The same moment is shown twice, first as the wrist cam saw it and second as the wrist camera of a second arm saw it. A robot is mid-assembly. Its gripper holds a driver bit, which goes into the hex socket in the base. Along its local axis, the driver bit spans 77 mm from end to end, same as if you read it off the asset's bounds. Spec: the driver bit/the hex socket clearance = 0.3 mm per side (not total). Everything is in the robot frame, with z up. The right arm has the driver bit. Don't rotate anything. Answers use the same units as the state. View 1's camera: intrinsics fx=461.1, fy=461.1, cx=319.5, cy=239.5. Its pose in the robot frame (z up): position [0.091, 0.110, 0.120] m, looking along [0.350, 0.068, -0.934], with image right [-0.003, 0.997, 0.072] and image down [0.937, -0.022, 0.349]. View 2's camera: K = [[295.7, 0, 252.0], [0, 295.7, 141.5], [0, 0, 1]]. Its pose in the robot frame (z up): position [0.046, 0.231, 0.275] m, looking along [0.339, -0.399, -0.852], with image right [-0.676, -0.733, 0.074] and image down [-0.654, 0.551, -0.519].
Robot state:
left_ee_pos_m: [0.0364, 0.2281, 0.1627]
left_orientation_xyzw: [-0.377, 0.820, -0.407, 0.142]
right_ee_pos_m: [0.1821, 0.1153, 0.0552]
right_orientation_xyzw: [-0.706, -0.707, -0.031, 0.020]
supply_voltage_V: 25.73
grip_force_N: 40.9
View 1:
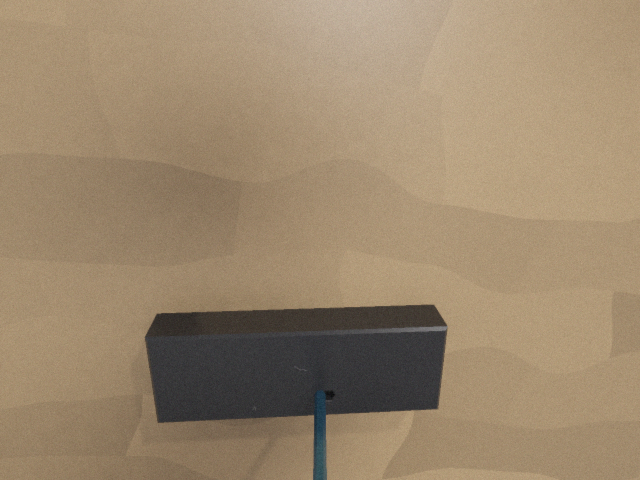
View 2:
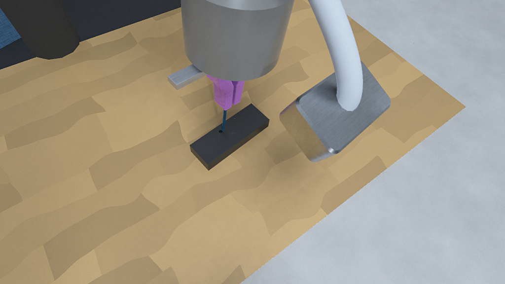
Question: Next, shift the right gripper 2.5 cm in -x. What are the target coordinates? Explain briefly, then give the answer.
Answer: Now at [0.1821, 0.1153, 0.0552]
Move by [-0.0250, 0.0000, 0.0000]
x: 0.1821 - 0.0250 = 0.1571
y: 0.1153 + 0.0000 = 0.1153
z: 0.0552 + 0.0000 = 0.0552
So: [0.1571, 0.1153, 0.0552]
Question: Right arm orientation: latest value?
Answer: [-0.706, -0.707, -0.031, 0.020]
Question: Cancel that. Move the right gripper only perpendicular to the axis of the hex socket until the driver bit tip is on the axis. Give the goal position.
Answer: [0.1832, 0.1180, 0.0552]
